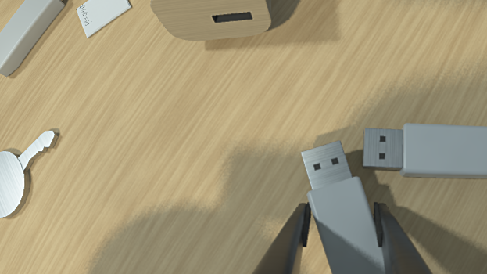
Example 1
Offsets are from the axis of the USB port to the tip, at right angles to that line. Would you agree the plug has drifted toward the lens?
No
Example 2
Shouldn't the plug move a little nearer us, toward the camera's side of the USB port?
Yes
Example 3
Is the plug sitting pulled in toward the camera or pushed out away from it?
Pushed out away from the camera, 7.1 mm.
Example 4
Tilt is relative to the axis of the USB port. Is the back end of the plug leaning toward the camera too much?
Yes
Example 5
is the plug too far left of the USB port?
no
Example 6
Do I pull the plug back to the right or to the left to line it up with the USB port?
left
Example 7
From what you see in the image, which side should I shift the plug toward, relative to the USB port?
The left
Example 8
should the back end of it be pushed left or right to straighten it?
left
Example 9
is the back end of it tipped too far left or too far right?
right
